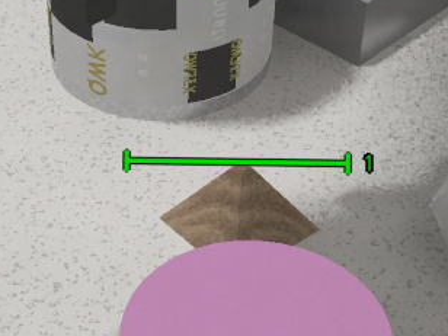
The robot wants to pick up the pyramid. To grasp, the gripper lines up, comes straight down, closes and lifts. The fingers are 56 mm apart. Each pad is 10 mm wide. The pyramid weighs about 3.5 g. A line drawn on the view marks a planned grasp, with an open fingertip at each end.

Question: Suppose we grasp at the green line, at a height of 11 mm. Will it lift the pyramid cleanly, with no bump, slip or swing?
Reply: No
